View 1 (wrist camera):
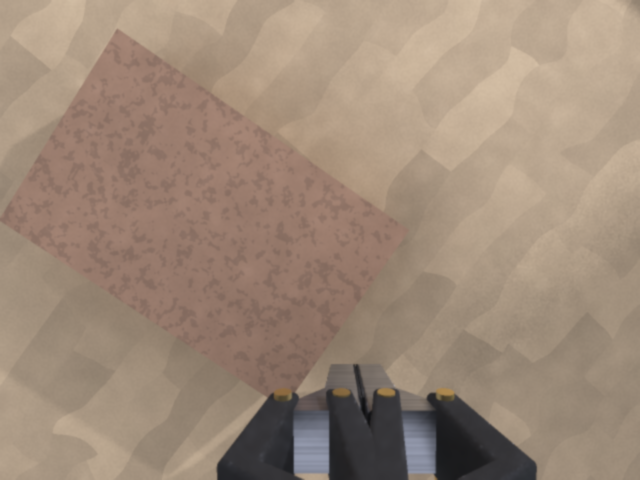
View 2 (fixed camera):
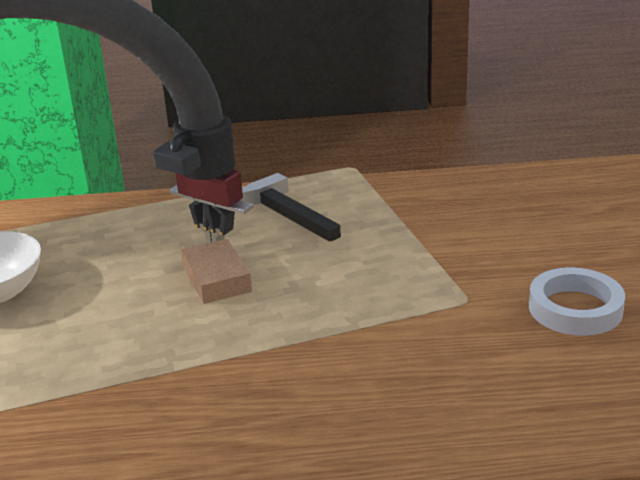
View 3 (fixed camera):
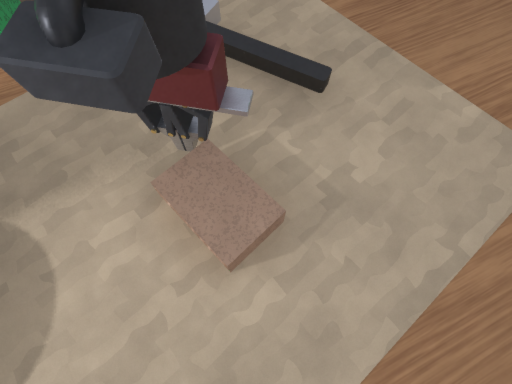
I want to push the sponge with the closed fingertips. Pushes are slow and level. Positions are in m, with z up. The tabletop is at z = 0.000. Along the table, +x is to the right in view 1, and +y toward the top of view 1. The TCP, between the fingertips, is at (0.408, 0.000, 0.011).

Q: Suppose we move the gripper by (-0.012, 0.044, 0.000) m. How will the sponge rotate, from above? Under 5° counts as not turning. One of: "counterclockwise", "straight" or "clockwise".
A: counterclockwise

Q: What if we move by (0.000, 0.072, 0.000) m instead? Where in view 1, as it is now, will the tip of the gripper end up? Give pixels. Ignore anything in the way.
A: (357, 161)

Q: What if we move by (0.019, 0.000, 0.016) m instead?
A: (426, 411)

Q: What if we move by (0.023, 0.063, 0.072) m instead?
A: (547, 182)
